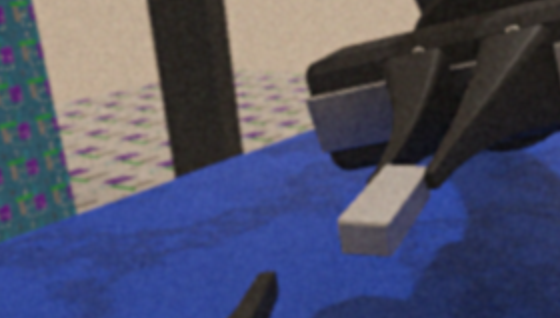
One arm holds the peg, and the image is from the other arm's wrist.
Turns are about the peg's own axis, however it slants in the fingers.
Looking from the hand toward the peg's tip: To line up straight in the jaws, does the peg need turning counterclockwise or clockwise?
Clockwise
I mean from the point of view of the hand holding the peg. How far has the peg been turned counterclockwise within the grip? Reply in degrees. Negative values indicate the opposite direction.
+13
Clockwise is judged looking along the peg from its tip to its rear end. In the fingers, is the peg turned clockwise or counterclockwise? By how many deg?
Clockwise, 13°
